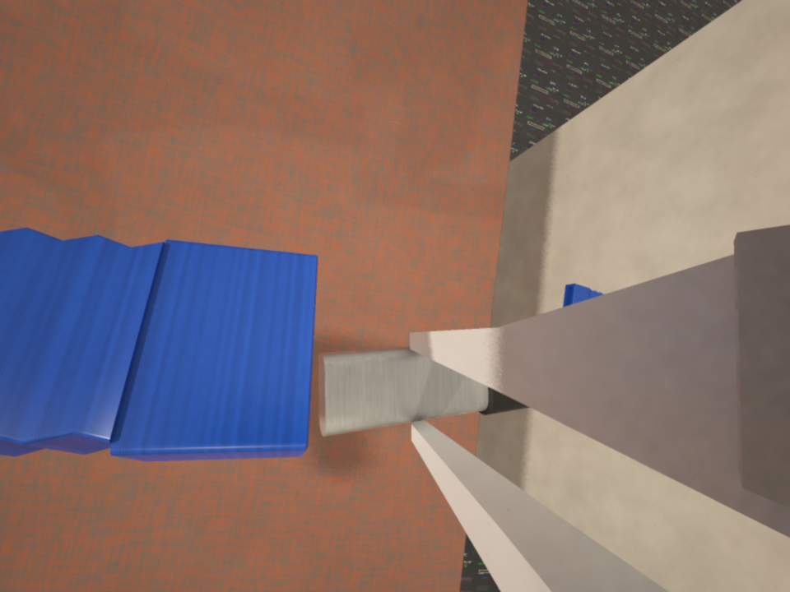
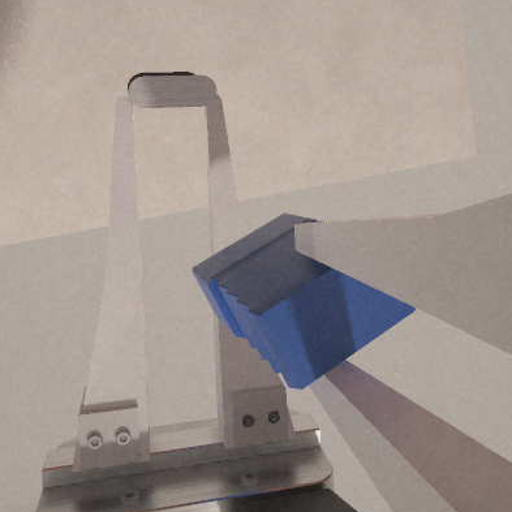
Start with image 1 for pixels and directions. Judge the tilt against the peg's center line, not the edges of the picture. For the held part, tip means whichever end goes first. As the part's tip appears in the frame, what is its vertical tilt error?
Tip tilted down
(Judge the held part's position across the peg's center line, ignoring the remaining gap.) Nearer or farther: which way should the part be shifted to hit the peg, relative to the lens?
Farther
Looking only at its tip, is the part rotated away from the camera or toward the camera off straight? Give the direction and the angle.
Toward the camera, 7°
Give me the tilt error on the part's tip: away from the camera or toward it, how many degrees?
Toward the camera, 7°
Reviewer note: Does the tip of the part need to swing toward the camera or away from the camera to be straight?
The tip needs to swing 7° away from the camera.
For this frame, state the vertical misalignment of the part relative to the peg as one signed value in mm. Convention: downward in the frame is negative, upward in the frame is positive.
+8 mm
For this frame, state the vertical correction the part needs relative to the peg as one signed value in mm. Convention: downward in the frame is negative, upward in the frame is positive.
-8 mm
